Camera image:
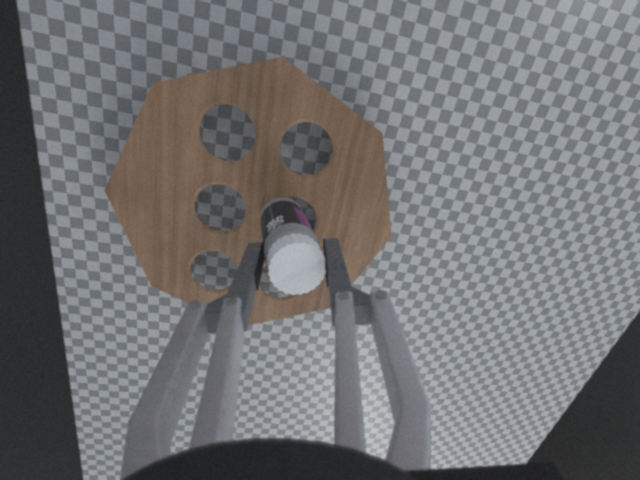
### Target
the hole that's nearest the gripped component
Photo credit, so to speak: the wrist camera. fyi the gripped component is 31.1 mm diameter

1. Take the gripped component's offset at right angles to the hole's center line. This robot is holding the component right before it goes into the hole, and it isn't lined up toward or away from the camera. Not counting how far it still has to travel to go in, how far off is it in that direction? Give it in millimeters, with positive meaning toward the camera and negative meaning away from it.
+4.6 mm
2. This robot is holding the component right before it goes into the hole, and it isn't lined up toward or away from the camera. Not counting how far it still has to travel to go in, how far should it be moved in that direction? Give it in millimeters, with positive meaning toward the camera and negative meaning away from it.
-4.6 mm
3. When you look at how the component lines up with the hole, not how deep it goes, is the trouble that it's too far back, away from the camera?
No
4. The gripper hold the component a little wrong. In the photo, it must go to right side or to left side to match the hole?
Right side
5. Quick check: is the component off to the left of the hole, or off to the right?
It's off to the left.
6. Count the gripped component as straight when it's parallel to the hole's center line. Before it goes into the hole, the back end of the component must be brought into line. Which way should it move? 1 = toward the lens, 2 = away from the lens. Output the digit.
2
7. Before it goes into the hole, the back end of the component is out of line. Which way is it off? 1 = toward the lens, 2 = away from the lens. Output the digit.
1
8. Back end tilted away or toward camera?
toward
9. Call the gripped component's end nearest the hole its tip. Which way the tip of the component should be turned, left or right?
It should be turned to the right.
